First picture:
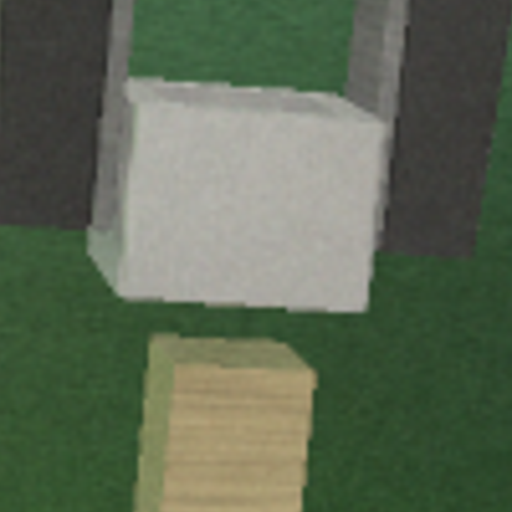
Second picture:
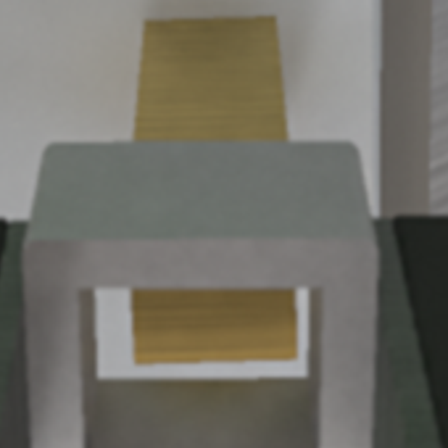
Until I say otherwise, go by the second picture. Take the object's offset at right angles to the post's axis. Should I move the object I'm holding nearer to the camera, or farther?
I should move it farther.
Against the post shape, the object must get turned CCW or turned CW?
CCW
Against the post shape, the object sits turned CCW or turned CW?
CW
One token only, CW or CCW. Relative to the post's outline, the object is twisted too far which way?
CW
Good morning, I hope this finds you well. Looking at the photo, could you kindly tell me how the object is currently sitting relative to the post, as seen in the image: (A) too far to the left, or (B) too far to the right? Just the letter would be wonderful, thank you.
A
